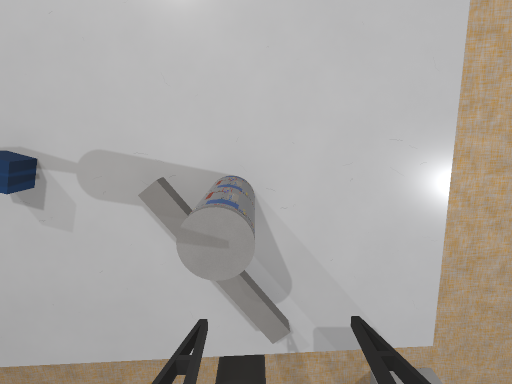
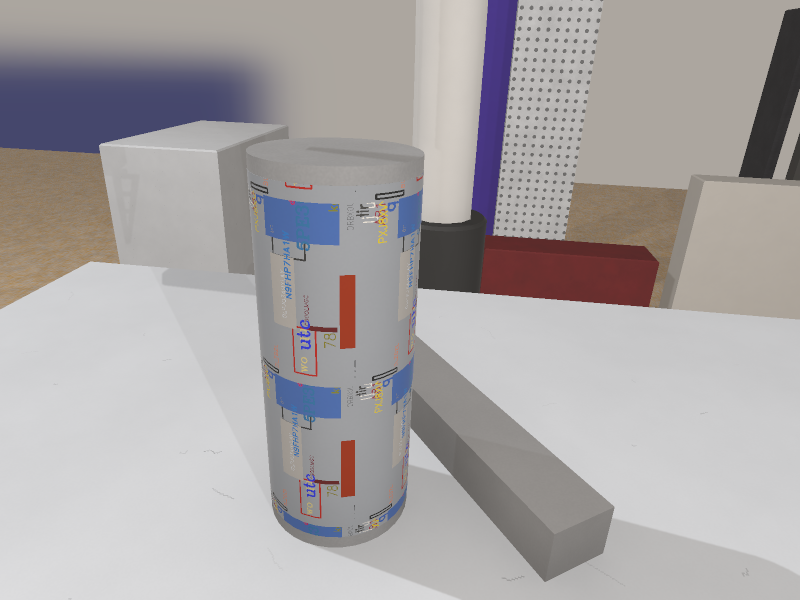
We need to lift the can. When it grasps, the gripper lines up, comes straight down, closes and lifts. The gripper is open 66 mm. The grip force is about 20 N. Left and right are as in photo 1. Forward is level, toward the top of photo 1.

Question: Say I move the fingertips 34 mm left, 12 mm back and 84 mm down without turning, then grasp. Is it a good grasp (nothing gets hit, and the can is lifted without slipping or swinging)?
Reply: No.
